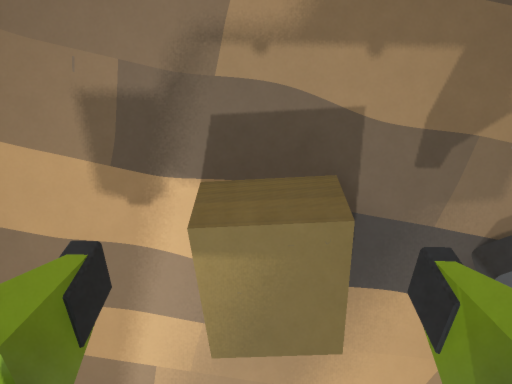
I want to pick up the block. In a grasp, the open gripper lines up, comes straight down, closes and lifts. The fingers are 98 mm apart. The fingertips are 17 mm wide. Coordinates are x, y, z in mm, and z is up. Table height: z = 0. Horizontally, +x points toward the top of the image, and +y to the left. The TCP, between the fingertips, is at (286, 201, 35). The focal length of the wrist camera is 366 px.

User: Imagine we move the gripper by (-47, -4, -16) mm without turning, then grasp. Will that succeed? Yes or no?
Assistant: Yes

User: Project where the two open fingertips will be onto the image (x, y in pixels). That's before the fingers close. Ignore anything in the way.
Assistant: (152, 325) and (384, 329)

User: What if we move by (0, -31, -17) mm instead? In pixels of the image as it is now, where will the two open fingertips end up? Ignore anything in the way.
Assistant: (209, 233) and (481, 238)
